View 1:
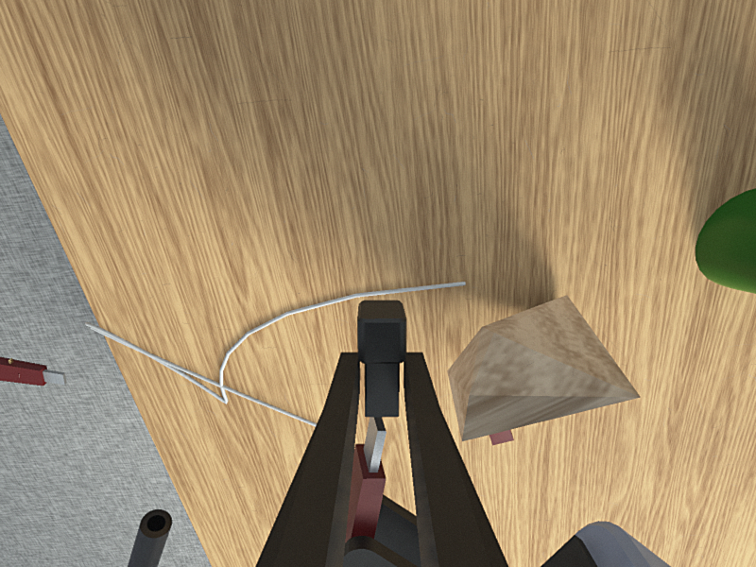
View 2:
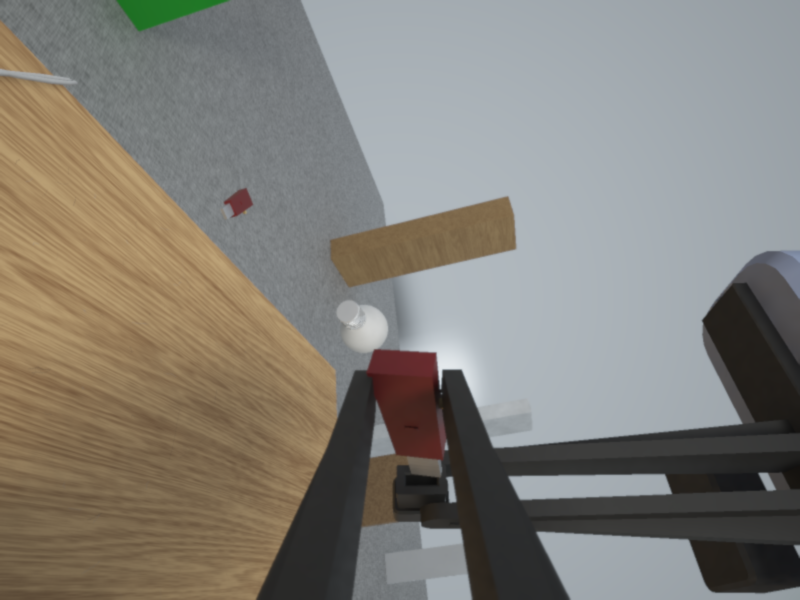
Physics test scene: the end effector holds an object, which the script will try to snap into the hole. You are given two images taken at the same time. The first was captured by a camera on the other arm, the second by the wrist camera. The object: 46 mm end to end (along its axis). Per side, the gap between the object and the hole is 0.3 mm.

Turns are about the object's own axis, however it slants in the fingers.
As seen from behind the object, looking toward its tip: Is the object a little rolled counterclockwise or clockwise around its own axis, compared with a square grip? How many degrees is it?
clockwise, 12 degrees
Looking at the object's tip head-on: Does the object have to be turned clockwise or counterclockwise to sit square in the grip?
clockwise
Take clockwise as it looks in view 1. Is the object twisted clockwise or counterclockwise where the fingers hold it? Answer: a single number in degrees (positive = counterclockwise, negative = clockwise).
+12
